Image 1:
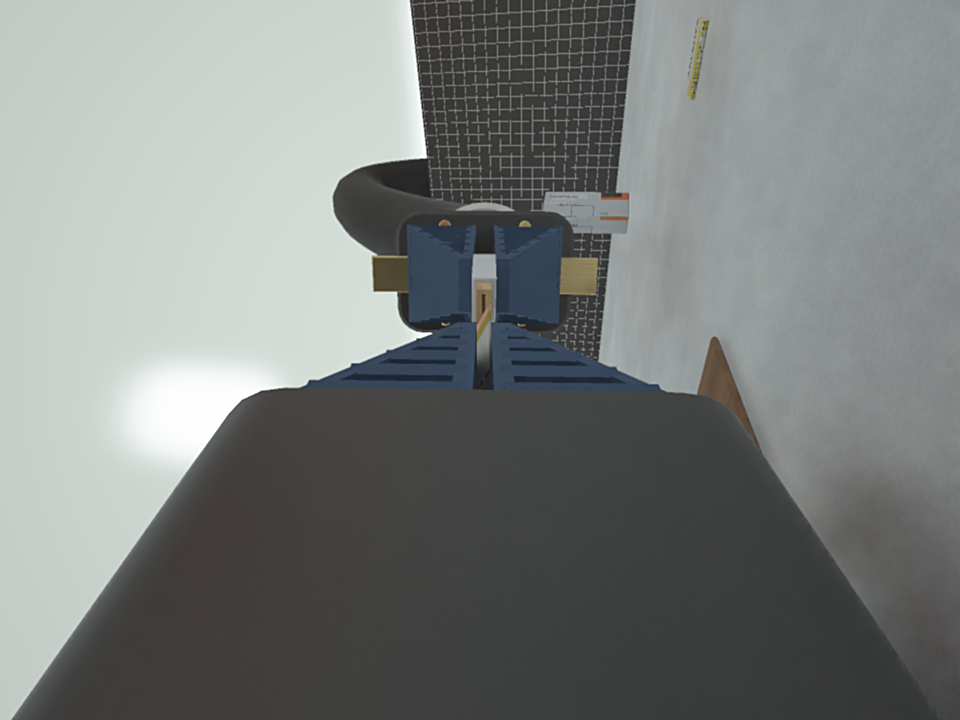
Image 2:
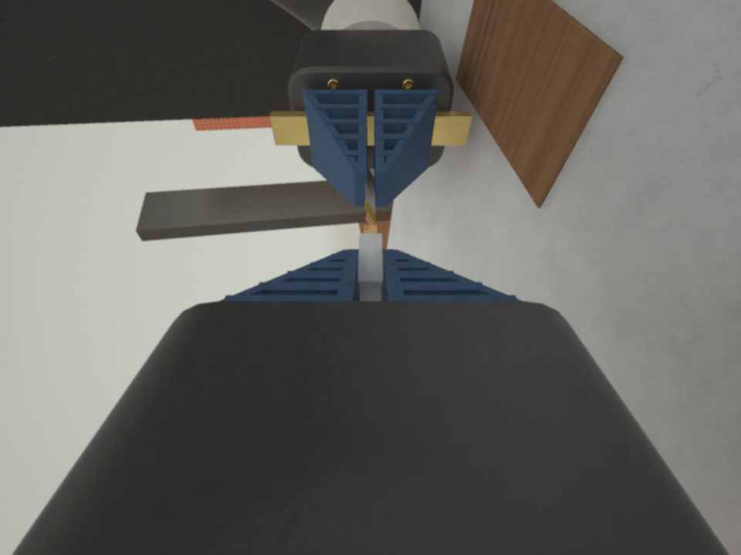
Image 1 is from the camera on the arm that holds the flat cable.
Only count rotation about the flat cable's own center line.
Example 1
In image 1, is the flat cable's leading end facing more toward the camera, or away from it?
away
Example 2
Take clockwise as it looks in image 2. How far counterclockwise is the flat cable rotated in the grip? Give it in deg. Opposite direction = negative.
25
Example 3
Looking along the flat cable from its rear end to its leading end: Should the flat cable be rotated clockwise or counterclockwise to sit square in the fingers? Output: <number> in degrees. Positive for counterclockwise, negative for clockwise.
25
